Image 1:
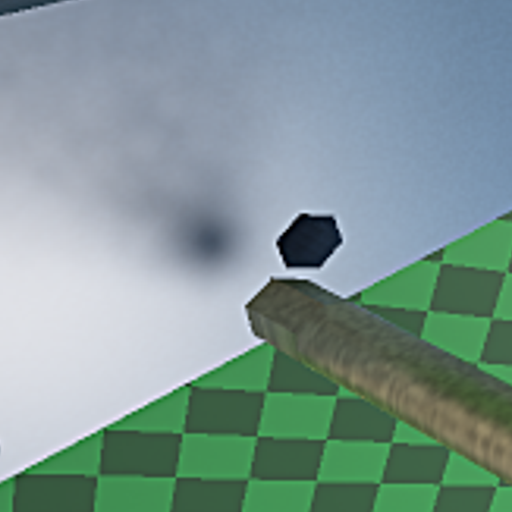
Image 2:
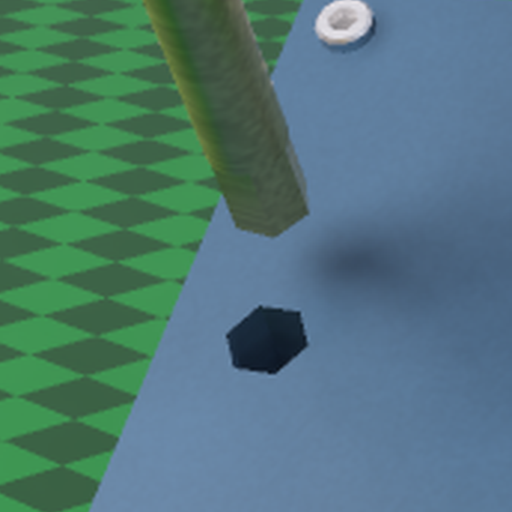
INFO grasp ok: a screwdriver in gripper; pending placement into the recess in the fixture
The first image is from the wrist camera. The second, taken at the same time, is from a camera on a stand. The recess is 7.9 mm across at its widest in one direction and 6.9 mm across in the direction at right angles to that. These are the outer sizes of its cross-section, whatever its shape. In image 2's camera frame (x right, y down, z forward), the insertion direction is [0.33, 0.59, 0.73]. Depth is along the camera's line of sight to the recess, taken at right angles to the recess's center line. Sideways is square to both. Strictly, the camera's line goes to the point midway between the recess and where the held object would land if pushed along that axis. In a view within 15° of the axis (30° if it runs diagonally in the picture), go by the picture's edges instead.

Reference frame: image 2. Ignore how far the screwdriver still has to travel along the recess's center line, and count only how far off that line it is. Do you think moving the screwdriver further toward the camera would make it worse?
No
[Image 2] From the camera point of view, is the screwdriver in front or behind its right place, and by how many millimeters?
Behind, 7 mm
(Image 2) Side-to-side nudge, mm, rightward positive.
-5 mm
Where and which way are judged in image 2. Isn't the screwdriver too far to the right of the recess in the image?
Yes
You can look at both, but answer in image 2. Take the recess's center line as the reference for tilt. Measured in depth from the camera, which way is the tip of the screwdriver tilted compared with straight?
Away from the camera
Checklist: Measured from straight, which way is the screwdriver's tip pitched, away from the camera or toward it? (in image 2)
The tip is pitched 3° away from the camera.
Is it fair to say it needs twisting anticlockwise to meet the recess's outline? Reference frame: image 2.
Yes
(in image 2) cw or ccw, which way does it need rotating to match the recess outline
ccw
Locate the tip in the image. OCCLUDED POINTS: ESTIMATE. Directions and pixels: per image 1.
(278, 305)
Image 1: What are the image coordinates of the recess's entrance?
(310, 241)
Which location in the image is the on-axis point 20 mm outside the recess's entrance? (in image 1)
(413, 301)
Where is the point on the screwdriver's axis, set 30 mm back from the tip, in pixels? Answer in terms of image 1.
(459, 404)
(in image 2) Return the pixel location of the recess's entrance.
(266, 339)
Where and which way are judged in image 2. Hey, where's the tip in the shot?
(272, 206)
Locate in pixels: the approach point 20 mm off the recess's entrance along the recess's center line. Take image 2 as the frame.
(209, 202)
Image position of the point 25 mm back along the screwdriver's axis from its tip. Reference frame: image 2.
(204, 32)
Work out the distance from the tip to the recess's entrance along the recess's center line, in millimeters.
8 mm
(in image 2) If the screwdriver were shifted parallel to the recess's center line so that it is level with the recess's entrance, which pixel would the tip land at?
(294, 263)
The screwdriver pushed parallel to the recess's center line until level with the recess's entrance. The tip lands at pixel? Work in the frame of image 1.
(236, 278)
